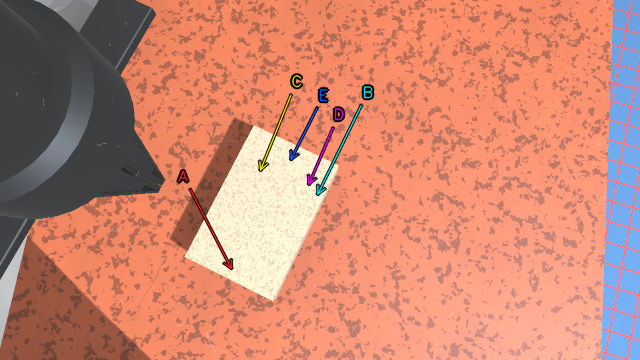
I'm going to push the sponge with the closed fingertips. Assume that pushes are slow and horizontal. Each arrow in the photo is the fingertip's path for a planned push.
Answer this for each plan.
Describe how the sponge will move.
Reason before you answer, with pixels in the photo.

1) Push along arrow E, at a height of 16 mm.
Center of mass: [265, 212]
Path: [317, 107] to [291, 159]
The line of the push goes through the center of mass.
That leaves almost no lever to turn it.
Answer: It slides along with almost no turn.
